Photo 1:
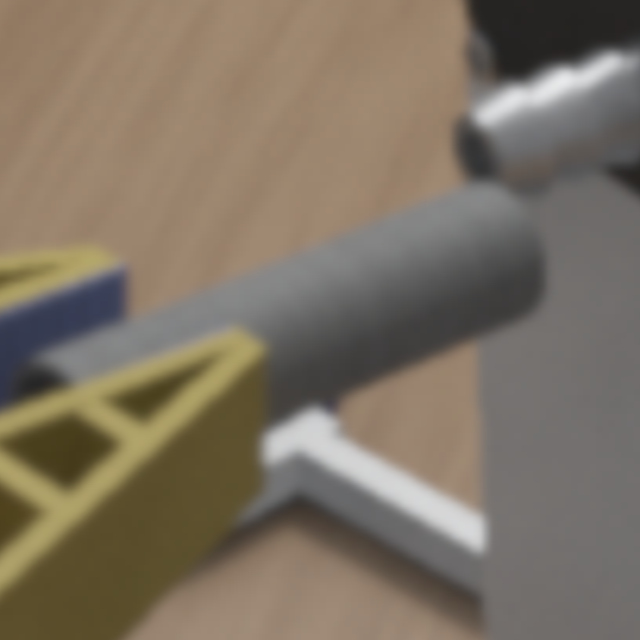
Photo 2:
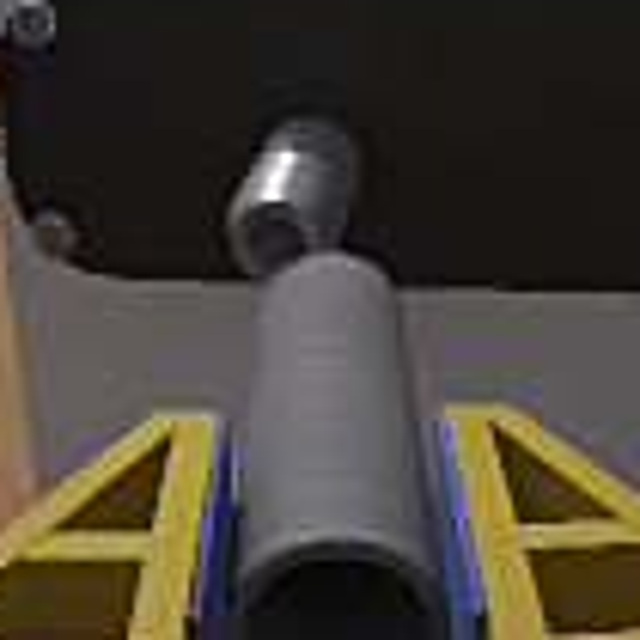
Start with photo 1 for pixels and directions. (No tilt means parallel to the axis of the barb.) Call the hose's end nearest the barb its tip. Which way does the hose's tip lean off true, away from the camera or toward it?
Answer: Away
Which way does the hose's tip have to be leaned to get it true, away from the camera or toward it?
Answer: Toward
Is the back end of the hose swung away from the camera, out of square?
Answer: No
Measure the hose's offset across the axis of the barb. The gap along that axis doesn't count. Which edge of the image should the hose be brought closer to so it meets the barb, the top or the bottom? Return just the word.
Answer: top
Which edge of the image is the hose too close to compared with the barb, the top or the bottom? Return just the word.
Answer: bottom
